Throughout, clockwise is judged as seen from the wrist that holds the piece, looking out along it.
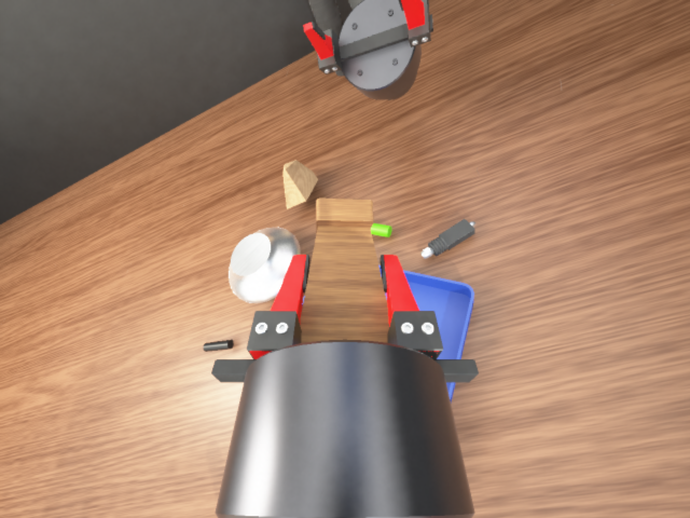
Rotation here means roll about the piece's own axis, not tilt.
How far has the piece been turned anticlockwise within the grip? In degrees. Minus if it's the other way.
-5
